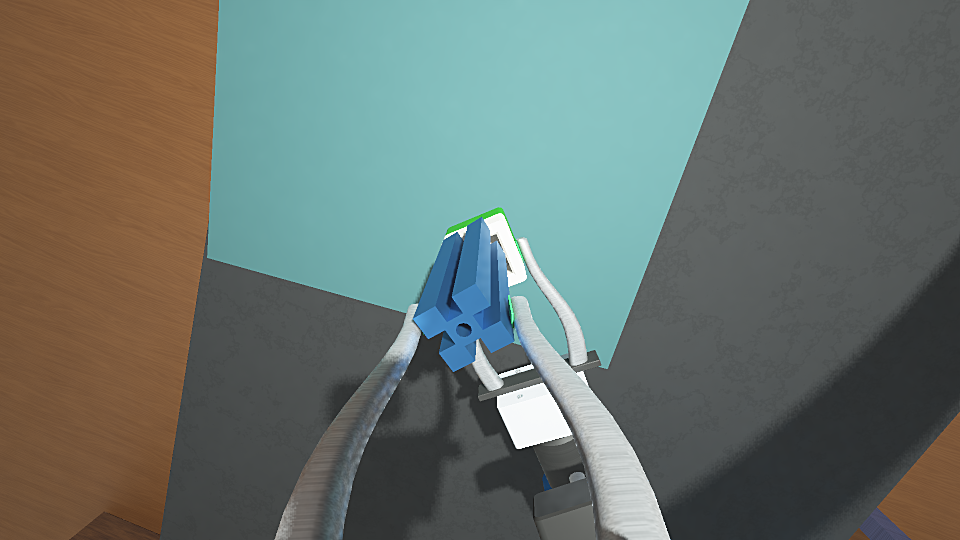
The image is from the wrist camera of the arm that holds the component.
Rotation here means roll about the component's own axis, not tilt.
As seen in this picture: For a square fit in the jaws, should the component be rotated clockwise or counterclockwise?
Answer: clockwise
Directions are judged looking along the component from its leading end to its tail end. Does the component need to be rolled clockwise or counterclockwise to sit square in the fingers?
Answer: counterclockwise
